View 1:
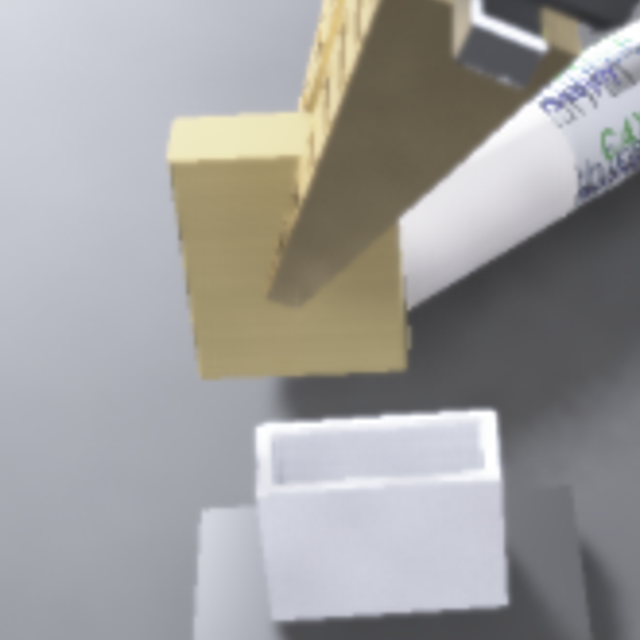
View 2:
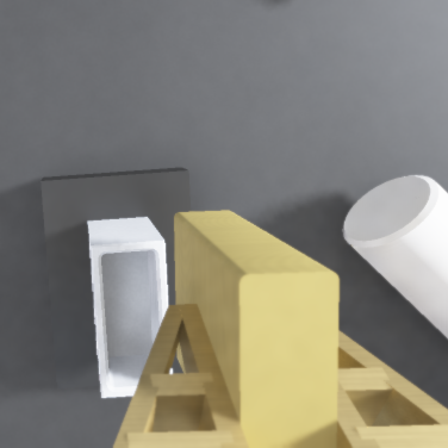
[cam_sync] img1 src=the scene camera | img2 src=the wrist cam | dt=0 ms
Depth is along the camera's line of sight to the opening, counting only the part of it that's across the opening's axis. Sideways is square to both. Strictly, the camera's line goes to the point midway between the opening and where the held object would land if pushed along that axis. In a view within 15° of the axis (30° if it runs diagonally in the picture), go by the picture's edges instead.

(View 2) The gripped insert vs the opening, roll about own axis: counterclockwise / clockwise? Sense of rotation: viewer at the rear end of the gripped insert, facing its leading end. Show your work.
Across its leading end, its midline runs from x=175, y=287 to x=233, y=285
Matched to the opening, that would run from x=175, y=288 to x=233, y=284
So it's rolled about 2° clockwise
Answer: Clockwise
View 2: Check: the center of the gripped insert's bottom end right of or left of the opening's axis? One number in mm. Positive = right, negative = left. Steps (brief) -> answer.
Leading end at x=204, y=286, opening at x=132, y=321
Gap along the axis ≈ 8.2 mm
Pushed straight in, it lands at x=194, y=273
Its miss has a component of 76.4 px right
Scale that way ≈ 4.64 px/mm
Offset = 76.4 / 4.64 = 16.5 mm
Answer: 16.5
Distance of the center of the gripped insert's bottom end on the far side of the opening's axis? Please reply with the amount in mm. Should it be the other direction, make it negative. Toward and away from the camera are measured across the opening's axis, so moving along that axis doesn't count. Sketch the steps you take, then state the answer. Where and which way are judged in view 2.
View 2: leading end at x=204, y=286, opening at x=132, y=321
View 1: leading end at x=304, y=352, opening at x=377, y=449
Let g be the gap along the axis, d the offset away from view 2's camera, and s the offset to the right in view 2
s ≈ 16.5 mm
In view 2 it looks -2.7 mm out along the axis: 0.42 g + 0.89 d - 0.16 s = -2.7
In view 1 it looks 15.1 mm out along the axis: 0.8 g + 0.21 d + 0.57 s = 15.1
Solving: g = 8.1 mm, d = -3.9 mm
Answer: -3.9
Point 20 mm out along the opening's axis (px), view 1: x=367, y=334
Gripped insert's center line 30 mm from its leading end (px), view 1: x=284, y=173
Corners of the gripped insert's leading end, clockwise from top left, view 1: x=204, y=334, x=408, y=324, x=407, y=370, x=198, y=380
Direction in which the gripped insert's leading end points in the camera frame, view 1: [0.05, 0.77, 0.63]
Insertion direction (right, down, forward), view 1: [0.05, 0.77, 0.63]
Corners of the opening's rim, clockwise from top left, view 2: x=100, y=254, x=155, y=250, x=163, y=386, x=110, y=389
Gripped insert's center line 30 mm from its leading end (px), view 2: x=267, y=368
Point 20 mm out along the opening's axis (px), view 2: x=146, y=371
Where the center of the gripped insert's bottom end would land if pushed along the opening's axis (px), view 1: x=309, y=397
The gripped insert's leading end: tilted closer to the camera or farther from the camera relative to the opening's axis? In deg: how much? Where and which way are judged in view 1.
0°
